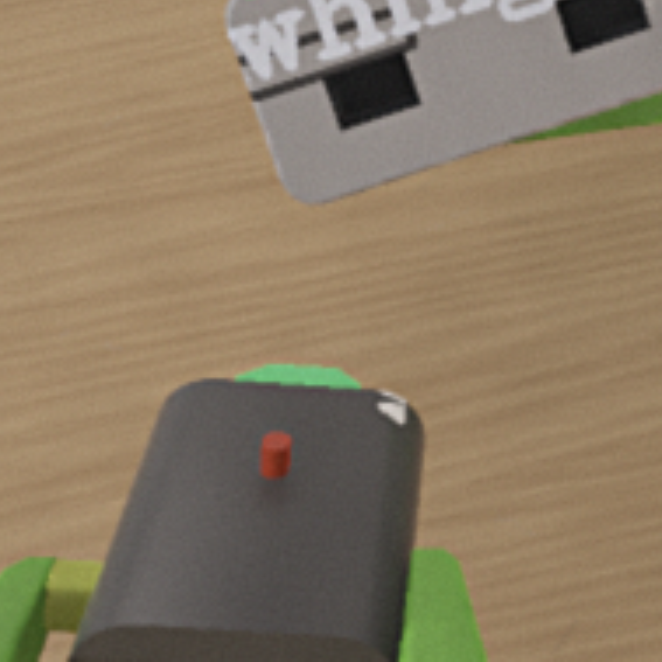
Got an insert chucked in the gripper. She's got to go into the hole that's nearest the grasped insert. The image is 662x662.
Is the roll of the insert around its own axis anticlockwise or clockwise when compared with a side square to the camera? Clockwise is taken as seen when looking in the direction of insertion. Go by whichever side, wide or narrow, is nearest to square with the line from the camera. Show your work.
Across its tip, its midline runs from (270, 382) to (336, 387)
Square to the camera, that would run from (270, 379) to (335, 391)
So it's rolled about 7° anticlockwise
Answer: Anticlockwise
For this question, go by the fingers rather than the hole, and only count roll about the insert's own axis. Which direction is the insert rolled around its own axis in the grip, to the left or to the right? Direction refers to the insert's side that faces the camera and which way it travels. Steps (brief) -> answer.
Across its tip, its midline runs from (270, 382) to (336, 387)
Square in the fingers, that would run from (270, 385) to (336, 384)
So it's rolled about 6° to the right
Answer: Right
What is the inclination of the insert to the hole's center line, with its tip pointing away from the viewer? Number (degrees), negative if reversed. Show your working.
If it were straight, the insert would be seen about 25° from end-on
It's seen about 35° from end-on
Its back end leans 35 - 25 = 10° away from the viewer, so its tip points toward the viewer
Answer: -10
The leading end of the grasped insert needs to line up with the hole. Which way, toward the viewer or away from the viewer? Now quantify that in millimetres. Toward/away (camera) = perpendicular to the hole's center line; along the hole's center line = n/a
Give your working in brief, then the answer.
Tip at (303, 385), hole at (372, 90)
Gap along the axis ≈ 67.3 mm
Pushed straight in, it lands at (358, 158)
Its miss has a component of 68.7 px away from the viewer
Scale that way ≈ 7.54 px/mm
Offset = 68.7 / 7.54 = 9.1 mm
Answer: 9.1 mm toward
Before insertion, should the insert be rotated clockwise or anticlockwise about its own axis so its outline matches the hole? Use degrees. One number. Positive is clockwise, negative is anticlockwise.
-24
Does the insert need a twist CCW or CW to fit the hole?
It needs a 24° twist CCW.
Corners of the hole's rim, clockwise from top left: (321, 77), (403, 49), (422, 104), (340, 131)
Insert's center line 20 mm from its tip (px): (267, 542)
